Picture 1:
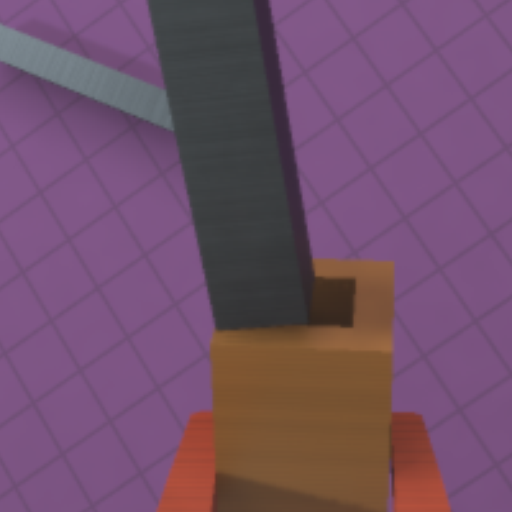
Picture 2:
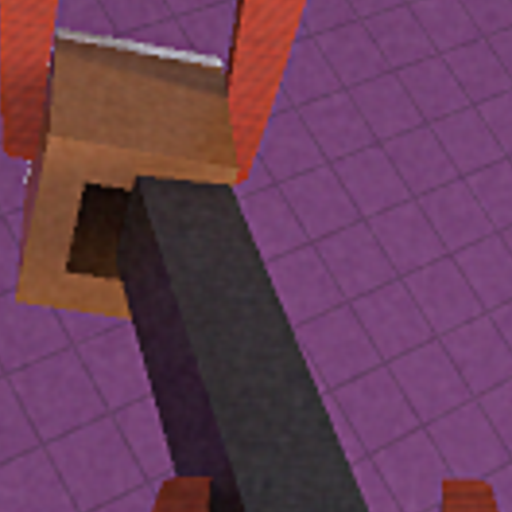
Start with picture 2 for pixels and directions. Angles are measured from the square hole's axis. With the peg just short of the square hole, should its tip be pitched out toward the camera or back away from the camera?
Back away from the camera
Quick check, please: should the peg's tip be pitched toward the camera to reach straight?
No
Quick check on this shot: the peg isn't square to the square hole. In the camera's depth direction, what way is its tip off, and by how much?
Toward the camera, 2°
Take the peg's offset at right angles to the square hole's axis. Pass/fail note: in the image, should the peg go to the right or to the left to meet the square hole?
To the left
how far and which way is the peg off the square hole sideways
4.7 mm right
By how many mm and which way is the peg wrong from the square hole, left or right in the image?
4.7 mm right
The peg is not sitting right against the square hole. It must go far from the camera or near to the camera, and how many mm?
Far from the camera, by 1.9 mm.
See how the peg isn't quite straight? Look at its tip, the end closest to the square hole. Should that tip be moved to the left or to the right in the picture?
Right
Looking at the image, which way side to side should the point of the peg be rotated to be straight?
Right
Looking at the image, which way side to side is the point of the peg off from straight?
Left
